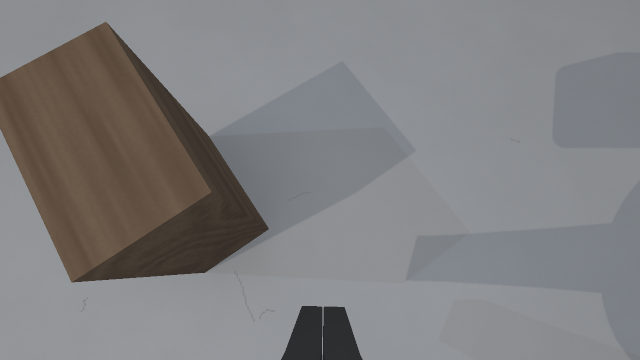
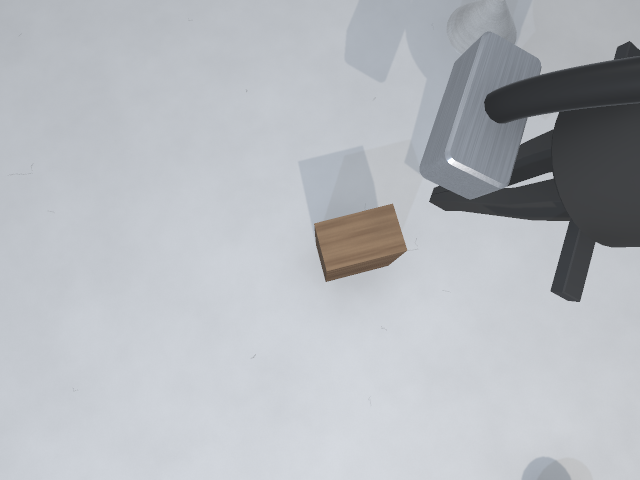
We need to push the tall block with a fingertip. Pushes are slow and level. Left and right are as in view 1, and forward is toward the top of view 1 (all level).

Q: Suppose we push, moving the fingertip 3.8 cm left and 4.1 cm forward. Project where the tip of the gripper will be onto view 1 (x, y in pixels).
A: (187, 176)

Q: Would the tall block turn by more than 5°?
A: Yes.

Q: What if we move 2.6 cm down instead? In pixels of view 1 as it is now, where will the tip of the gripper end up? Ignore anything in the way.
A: (322, 317)

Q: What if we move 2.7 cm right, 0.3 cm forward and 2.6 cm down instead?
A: (403, 307)

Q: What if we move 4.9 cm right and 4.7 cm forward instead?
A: (494, 156)

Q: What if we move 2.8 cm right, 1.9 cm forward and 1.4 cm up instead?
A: (450, 255)

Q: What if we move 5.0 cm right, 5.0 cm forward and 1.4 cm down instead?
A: (474, 160)
